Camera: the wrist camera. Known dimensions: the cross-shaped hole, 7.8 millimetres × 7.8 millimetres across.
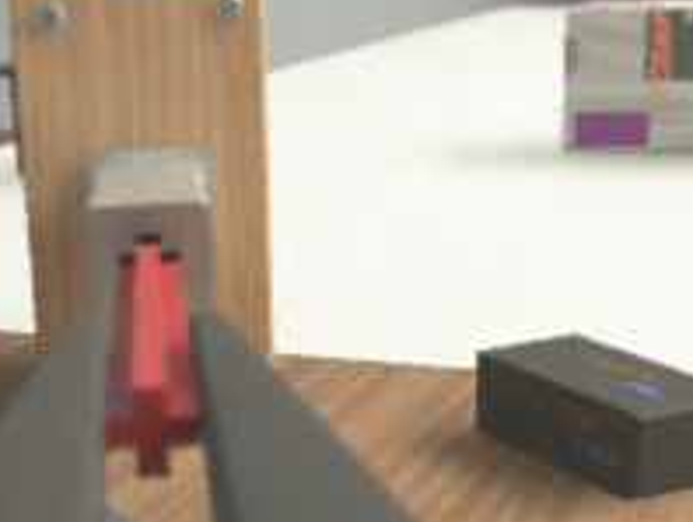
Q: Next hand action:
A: Swing the gripped peg's rear end 3° toward the bottom of the picture, pivoting on its tip. Move the gripped peg 0.7 mm toward the bottom of the picture. Then guide it straight in.
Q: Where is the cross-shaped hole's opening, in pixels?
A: (149, 264)
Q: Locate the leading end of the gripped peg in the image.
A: (149, 275)
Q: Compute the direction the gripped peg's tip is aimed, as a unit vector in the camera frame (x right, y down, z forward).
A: [0.03, -0.25, 0.97]
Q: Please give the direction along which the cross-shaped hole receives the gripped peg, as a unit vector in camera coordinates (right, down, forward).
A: [0.03, -0.30, 0.96]
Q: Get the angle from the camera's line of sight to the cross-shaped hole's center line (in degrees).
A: 12
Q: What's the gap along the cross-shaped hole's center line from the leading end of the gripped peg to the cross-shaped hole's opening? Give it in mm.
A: Can't tell exactly when looking along the axis: roughly 0 to 17 mm. A look from the side would settle it.
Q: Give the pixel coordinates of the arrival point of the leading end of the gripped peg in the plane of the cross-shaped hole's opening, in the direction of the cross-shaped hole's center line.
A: (149, 259)
